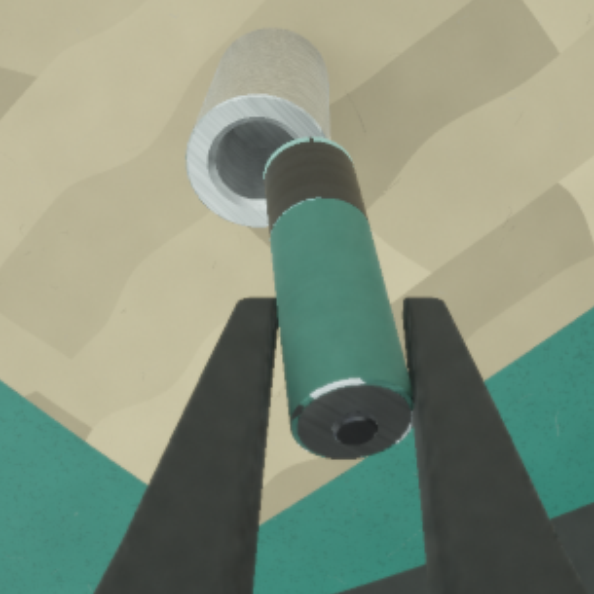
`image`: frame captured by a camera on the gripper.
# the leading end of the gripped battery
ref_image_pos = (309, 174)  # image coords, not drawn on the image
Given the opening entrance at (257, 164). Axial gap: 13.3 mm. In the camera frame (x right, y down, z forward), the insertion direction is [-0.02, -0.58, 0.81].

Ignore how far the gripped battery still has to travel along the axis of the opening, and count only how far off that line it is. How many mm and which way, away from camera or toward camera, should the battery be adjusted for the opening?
5 mm away from the camera.

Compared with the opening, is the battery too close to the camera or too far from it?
Too close

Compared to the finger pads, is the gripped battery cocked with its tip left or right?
Left

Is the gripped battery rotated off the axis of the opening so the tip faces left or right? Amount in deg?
Left, 7°

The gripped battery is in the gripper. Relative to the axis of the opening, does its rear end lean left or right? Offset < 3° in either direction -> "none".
Right

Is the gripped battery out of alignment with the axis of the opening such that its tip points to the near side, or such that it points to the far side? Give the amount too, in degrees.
Near side, 8°

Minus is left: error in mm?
9 mm

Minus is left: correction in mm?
-9 mm

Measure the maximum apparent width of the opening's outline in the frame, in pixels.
87 px

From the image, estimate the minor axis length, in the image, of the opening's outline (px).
79 px

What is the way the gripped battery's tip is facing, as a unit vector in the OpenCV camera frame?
[-0.13, -0.70, 0.70]

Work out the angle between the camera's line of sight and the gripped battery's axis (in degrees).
34°

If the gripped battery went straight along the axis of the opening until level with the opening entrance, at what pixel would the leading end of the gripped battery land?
(309, 142)

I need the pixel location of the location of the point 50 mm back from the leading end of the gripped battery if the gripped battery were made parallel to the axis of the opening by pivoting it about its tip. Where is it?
(304, 375)

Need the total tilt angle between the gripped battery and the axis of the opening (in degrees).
11°
